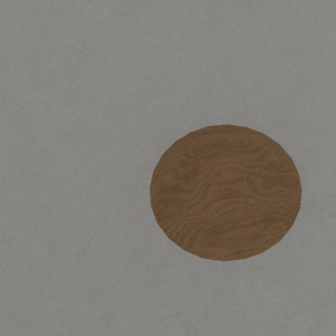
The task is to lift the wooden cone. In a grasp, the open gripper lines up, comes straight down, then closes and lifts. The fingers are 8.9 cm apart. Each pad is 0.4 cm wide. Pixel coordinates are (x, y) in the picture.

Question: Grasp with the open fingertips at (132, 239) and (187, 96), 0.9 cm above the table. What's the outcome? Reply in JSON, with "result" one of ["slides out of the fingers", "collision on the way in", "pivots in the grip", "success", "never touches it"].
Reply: {"result": "never touches it"}
